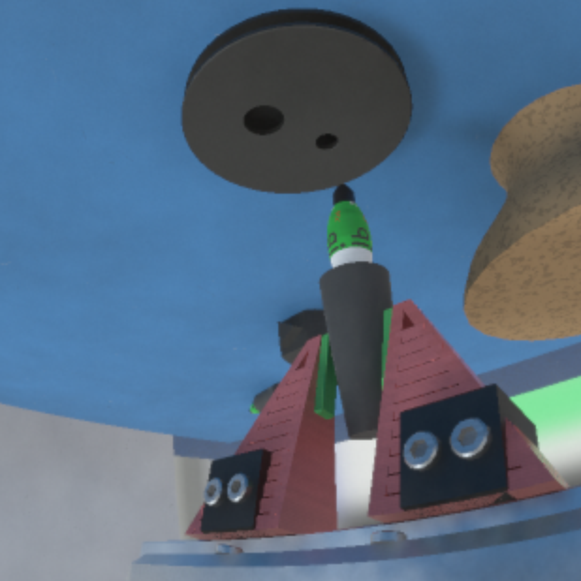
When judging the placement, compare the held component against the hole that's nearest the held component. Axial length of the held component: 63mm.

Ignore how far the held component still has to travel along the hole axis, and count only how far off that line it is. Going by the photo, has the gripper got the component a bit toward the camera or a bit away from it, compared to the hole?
A bit toward the camera, 1.6 mm.

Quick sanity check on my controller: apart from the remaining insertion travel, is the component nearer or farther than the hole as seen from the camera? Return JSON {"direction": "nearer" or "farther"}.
{"direction": "nearer"}

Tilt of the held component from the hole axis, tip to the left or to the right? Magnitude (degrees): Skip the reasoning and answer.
0 deg
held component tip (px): [342, 188]
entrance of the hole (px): [327, 142]
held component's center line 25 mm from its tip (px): [353, 271]
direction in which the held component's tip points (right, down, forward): [-0.16, -0.91, 0.39]

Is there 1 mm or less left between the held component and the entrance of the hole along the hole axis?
no
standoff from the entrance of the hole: 19.1 mm
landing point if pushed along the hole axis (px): [336, 137]
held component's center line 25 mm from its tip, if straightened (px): [353, 271]
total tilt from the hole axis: 0 deg
